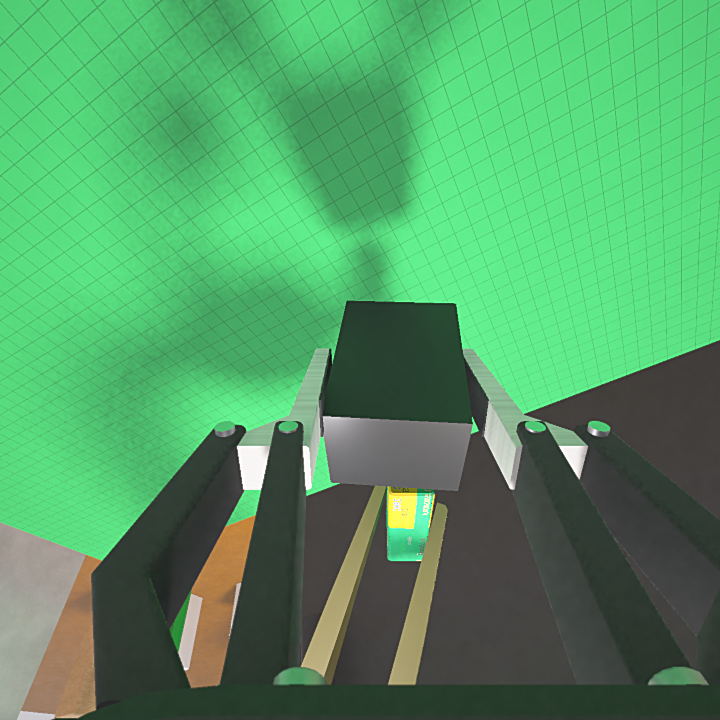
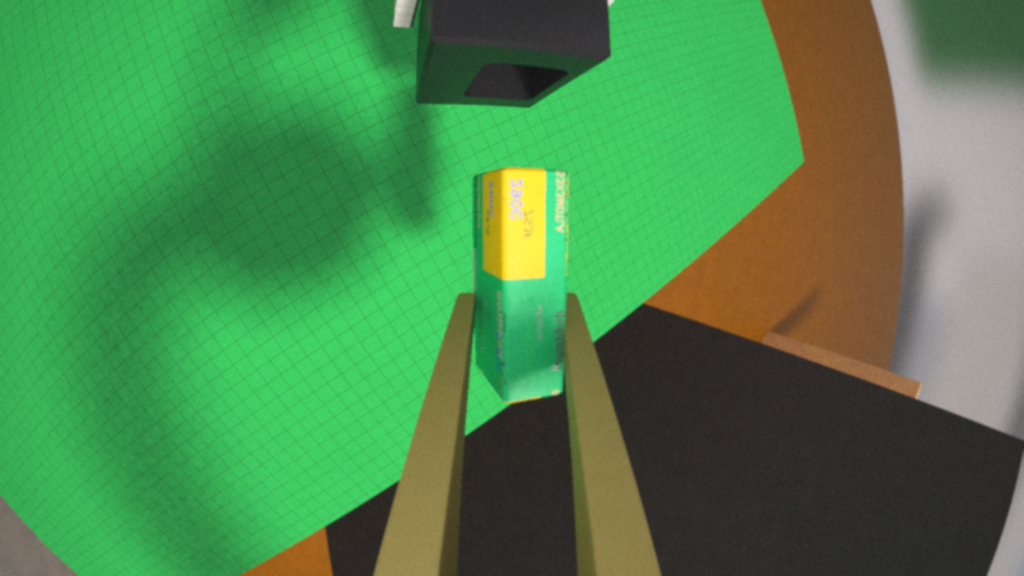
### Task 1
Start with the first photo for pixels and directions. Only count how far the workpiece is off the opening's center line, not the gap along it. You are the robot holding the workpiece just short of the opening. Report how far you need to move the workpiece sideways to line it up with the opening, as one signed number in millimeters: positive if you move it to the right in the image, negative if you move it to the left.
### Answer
-1.6 mm
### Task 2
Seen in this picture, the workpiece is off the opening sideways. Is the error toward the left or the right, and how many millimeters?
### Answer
Toward the right, 1.6 mm
